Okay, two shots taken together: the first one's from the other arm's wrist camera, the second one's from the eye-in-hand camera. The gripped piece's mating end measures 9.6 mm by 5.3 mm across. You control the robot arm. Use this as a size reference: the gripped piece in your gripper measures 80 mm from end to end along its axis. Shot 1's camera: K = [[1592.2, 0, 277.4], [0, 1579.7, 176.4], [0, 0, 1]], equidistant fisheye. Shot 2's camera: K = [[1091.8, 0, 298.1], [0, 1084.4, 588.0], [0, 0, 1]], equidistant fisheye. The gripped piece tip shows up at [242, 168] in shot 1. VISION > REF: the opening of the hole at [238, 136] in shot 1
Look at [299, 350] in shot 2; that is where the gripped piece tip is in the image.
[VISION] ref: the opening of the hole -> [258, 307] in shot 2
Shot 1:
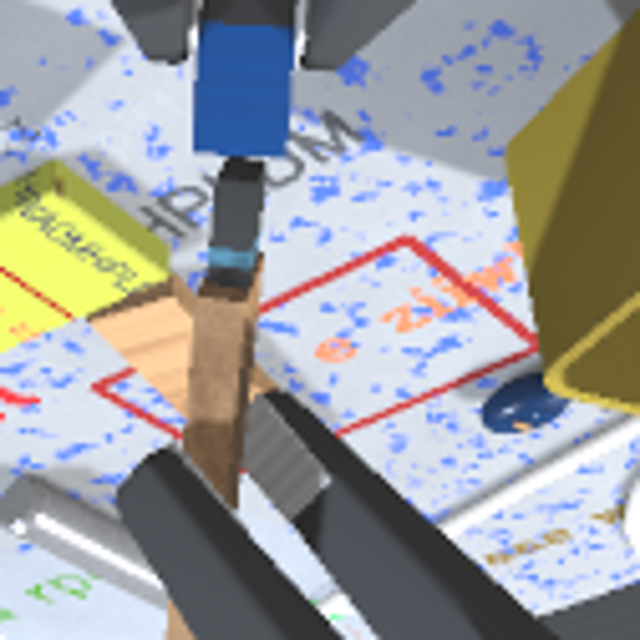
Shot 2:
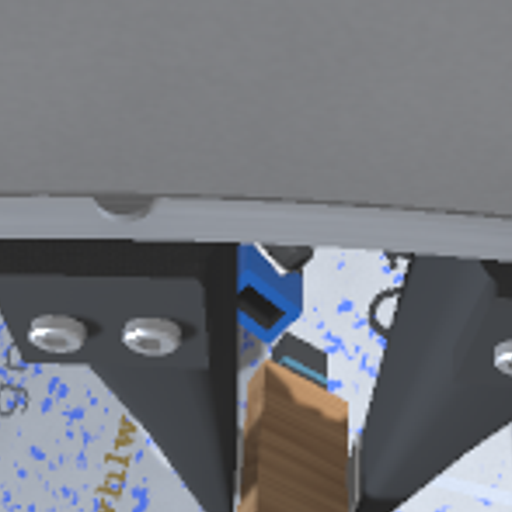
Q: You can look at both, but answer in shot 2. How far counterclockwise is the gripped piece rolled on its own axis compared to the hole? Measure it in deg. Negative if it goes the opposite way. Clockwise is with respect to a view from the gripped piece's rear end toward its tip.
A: 10
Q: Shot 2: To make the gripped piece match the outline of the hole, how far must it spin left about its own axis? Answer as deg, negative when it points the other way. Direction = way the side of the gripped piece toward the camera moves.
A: -10
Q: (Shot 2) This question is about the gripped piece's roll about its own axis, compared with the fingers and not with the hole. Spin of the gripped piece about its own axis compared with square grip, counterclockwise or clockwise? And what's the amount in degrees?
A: Clockwise, 29°
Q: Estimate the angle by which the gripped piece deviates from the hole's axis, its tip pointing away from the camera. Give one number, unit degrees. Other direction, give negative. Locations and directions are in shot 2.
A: -2
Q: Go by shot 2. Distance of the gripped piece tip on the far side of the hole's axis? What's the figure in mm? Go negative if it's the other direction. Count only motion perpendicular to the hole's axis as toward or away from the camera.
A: 5.4
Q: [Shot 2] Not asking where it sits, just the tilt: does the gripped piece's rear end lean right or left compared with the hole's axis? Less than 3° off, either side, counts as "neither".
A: neither
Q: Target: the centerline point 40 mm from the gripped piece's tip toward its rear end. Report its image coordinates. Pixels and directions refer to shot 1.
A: [214, 450]
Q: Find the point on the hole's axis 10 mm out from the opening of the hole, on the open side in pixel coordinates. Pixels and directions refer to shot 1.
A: [233, 216]
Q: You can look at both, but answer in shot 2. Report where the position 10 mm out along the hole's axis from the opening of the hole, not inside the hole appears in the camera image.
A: [256, 332]
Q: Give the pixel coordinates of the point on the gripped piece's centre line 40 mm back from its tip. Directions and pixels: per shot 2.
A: [295, 480]
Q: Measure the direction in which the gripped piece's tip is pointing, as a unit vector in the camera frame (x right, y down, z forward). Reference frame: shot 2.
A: [0.02, -0.72, 0.70]
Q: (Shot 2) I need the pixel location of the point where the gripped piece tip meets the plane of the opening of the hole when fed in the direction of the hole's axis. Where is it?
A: [299, 332]
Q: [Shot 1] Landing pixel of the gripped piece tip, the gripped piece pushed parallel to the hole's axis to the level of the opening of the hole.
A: [245, 113]
